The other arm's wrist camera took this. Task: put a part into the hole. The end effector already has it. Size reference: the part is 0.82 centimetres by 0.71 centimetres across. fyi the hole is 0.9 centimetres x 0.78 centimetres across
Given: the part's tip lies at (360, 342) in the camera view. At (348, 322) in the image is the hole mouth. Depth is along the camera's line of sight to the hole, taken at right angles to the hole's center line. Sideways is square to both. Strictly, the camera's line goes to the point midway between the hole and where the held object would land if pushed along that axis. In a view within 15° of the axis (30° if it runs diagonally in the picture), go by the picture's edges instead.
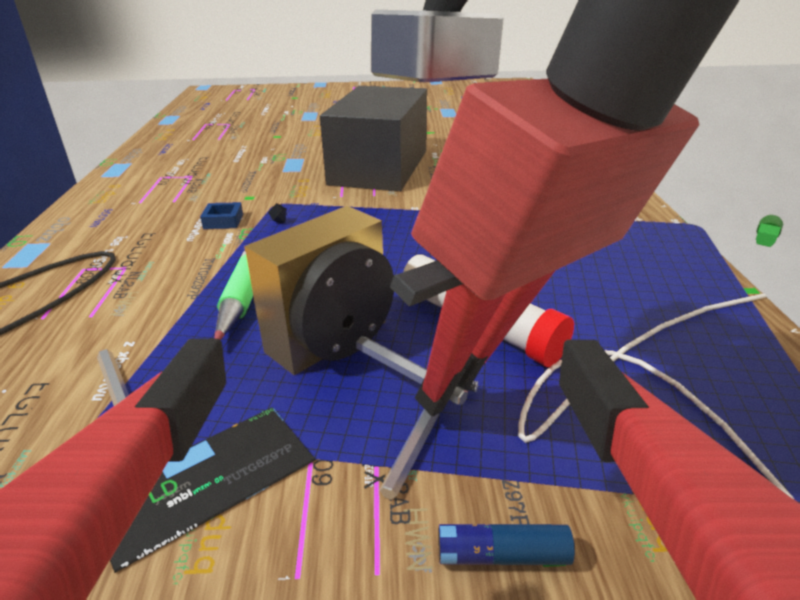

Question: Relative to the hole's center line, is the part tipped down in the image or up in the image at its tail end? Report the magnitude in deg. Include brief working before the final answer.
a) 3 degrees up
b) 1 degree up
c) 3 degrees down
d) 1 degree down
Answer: Tip at (360, 342)
50 mm back along its center line: (430, 380)
If it were straight, that would be at (427, 385)
The difference has a component of 5.7 px up in the image
At about 2.03 px/mm, that's 5.7 / 2.03 = 2.8 mm
Its tail end leans asin(2.8 / 50) = 3° that way, so its tip points down in the image
Final answer: a
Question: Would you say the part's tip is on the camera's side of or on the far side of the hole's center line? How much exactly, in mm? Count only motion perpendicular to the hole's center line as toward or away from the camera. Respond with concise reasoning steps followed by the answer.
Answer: Tip at (360, 342), hole at (348, 322)
Gap along the axis ≈ 8.5 mm
Pushed straight in, it lands at (350, 335)
Its miss has a component of 9.1 px away from the camera
Scale that way ≈ 1.16 px/mm
Offset = 9.1 / 1.16 = 7.8 mm
Final answer: 7.8 mm to the far side
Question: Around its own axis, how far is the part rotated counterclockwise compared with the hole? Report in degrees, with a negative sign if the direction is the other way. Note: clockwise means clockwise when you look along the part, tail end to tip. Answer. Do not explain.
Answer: -7
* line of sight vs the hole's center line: 50 degrees
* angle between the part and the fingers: 70 degrees
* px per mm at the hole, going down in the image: 1.8
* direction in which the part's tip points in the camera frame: [-0.73, -0.33, 0.59]
